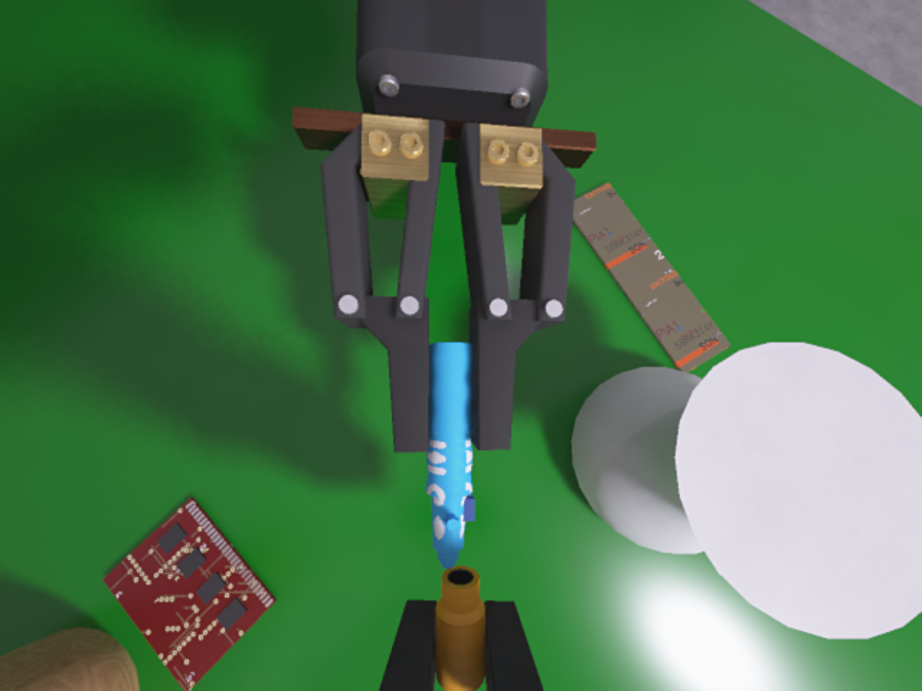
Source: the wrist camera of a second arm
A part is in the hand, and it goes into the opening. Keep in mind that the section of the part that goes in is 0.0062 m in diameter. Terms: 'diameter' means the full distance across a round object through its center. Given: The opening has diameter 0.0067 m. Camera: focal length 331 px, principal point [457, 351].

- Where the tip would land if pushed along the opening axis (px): [447, 570]
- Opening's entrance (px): [460, 576]
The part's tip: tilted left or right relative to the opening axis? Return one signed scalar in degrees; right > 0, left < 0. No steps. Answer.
-0.6
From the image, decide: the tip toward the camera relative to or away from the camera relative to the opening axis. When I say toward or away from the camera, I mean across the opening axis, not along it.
Away
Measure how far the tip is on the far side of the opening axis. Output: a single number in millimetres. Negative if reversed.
3
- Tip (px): [448, 564]
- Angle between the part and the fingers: 1.1 deg
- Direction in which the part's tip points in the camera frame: [-0.01, 1.00, -0.05]
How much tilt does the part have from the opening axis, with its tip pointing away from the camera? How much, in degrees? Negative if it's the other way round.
0.6
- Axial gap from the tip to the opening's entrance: 2 mm
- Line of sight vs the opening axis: 59.5 deg
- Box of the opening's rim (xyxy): [448, 569, 472, 584]
